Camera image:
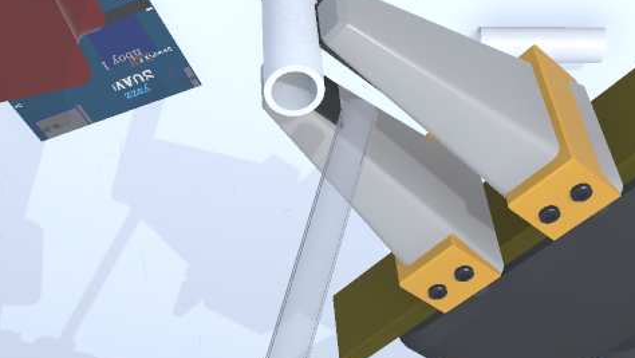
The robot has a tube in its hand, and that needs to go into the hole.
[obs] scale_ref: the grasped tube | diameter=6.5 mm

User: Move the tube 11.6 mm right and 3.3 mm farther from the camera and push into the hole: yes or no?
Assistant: No. That move goes the wrong way. Swing the tube's rear end 17° right and 9° closer to the camera, pivoting on its tip. Shift the tube 11.6 mm left and 3.3 mm farther from the camera. Then push it straight in.
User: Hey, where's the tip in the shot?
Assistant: [359, 111]
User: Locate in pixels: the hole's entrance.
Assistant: [294, 91]
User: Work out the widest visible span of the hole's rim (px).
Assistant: 47
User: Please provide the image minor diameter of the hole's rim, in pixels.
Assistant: 39
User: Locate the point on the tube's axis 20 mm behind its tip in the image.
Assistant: [333, 199]
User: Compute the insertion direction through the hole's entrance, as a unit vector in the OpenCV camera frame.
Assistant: [0.00, -0.78, 0.62]
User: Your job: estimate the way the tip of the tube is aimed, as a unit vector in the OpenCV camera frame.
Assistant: [0.28, -0.85, 0.44]
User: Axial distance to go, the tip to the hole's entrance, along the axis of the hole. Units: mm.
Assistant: 13.0 mm
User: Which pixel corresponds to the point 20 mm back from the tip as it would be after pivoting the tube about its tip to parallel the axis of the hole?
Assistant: [369, 187]
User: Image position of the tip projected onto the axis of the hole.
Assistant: [296, 134]
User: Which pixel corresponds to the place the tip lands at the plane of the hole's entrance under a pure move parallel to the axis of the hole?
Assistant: [354, 68]
